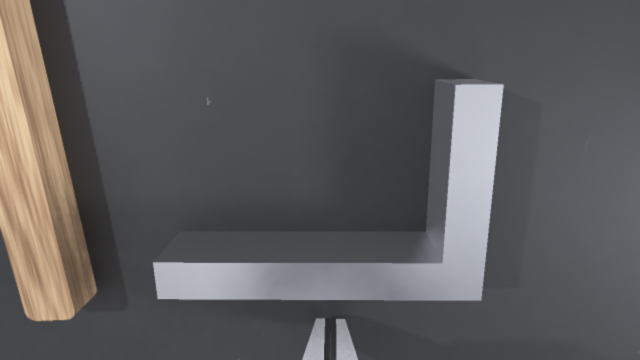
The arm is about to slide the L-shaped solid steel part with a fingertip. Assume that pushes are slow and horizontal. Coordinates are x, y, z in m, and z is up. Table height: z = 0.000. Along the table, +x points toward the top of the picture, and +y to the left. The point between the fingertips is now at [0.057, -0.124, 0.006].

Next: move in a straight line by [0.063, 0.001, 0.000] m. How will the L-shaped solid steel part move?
It slides, and turns clockwise by about 20° (seen from above).
